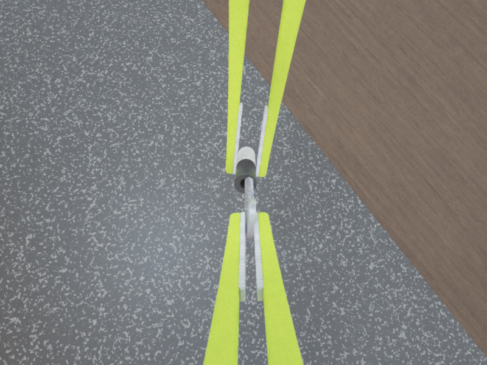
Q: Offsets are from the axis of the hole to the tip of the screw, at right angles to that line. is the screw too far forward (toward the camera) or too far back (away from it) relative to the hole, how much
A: too far forward, 2 mm
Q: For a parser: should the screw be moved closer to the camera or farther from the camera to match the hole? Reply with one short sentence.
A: It should be moved farther from the camera.
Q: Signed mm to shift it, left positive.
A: 2 mm
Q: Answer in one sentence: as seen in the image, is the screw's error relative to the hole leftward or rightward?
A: Its error is rightward.
